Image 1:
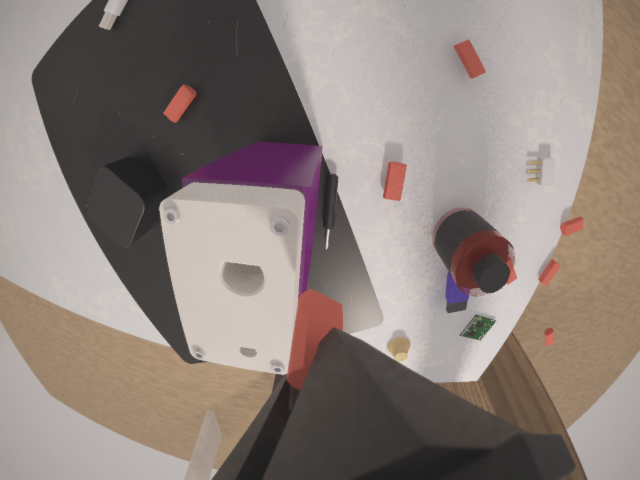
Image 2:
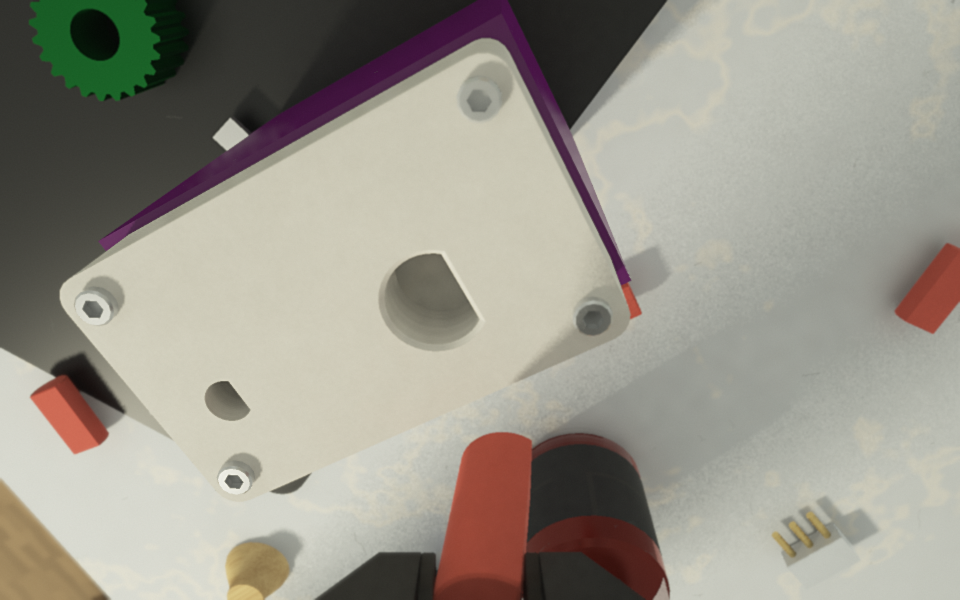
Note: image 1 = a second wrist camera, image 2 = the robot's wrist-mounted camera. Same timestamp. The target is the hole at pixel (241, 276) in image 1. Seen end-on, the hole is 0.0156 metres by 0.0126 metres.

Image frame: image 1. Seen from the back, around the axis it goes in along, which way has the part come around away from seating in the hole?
Clockwise

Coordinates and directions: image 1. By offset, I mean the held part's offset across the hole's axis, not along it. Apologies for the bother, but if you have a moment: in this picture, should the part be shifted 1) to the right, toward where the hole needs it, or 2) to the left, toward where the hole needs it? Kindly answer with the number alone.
2

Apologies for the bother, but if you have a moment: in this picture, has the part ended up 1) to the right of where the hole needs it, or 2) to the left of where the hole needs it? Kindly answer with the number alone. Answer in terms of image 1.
1

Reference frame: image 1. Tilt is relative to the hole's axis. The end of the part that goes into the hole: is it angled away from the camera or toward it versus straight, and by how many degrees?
Toward the camera, 6°

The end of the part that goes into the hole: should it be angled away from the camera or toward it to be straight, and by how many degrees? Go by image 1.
Away from the camera, 6°
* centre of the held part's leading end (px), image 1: (320, 303)
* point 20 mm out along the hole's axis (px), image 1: (223, 314)
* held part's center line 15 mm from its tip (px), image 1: (317, 340)
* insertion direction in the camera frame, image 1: [0.05, -0.44, 0.90]
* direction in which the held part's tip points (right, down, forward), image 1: [0.05, -0.53, 0.85]
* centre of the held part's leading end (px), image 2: (505, 466)
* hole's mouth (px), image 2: (434, 302)
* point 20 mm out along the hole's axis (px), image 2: (421, 367)
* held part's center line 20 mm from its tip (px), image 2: (493, 563)
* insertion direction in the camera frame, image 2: [0.03, -0.42, 0.91]
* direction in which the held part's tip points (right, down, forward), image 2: [0.11, -0.46, 0.88]
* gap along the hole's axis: 7.1 mm
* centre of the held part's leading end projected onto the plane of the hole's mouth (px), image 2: (505, 440)
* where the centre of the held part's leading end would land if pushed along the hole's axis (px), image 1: (321, 290)
